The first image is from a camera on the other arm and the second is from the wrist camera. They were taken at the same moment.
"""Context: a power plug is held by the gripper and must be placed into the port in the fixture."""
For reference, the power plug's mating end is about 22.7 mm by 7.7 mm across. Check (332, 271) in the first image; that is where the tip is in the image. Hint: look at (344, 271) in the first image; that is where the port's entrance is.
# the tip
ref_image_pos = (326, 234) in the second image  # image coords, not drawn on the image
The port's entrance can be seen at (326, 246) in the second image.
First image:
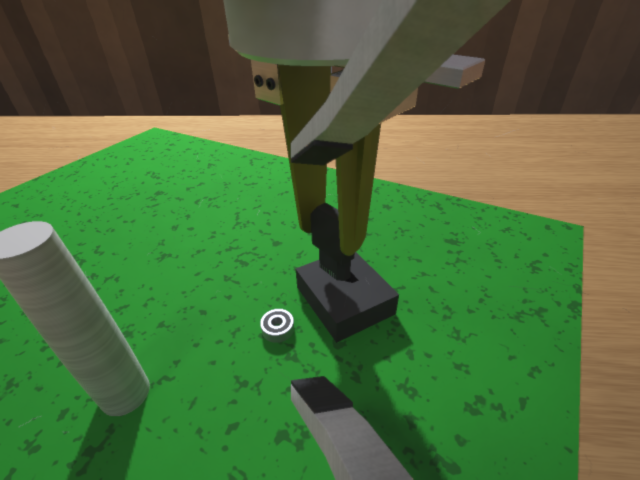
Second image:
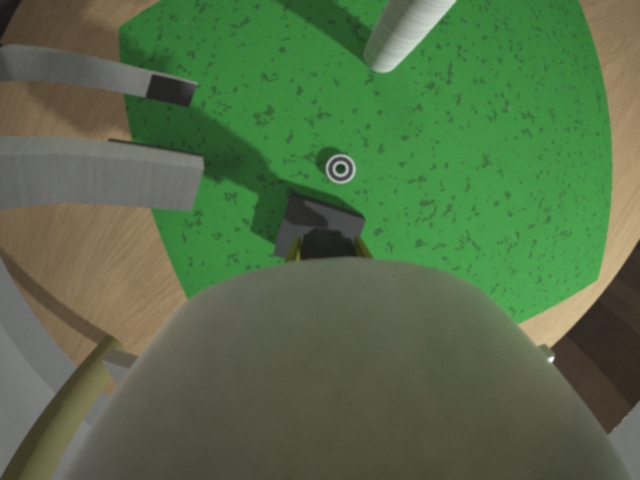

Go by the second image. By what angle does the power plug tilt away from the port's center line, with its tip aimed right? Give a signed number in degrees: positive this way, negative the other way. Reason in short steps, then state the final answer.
Tip at (326, 234)
30 mm back along its center line: (327, 253)
If it were straight, that would be at (327, 253)
The difference has a component of 0.0 px right
At about 1.92 px/mm, that's 0.0 / 1.92 = 0.0 mm
Its back end leans asin(0.0 / 30) = 0° that way
Answer: 0
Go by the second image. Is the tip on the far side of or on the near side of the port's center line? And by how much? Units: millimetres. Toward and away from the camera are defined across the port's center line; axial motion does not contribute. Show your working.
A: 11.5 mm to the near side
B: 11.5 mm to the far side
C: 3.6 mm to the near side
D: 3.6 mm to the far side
The second image: tip at (326, 234), port at (326, 246)
The first image: tip at (332, 271), port at (344, 271)
Let g be the gap along the axis, d the offset away from the second image's camera, and s the offset to the right in the second image
s ≈ 0.2 mm
In the second image it looks -7.5 mm out along the axis: 0.36 g + 0.93 d = -7.5
In the first image it looks 0.3 mm out along the axis: 0.73 g + 0.55 d + 0.4 s = 0.3
Solving: g = 9.0 mm, d = -11.5 mm
Answer: A
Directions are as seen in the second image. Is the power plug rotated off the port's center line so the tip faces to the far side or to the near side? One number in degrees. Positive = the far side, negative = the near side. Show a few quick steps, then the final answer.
If it were straight, the power plug would be seen about 19° from end-on
It's seen about 19° from end-on
Its back end leans 19 - 19 = 0°
Answer: 0
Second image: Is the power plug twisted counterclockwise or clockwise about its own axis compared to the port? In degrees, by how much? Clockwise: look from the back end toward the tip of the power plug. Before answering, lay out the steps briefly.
Across its tip, its midline runs from (308, 233) to (344, 236)
Matched to the port, that would run from (309, 229) to (343, 240)
So it's rolled about 12° counterclockwise
Answer: counterclockwise, 12°
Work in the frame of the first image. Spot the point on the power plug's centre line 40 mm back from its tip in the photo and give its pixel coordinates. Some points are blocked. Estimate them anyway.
(332, 217)
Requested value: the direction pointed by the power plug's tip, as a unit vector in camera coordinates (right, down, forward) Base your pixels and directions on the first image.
[0.04, 0.78, 0.63]
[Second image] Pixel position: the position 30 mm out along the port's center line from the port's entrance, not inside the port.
(327, 265)
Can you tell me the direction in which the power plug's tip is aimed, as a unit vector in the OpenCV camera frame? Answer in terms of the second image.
[0.00, -0.32, 0.95]
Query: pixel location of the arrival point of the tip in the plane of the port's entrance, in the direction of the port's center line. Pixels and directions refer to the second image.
(326, 230)
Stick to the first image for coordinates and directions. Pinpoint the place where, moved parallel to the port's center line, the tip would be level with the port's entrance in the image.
(332, 281)
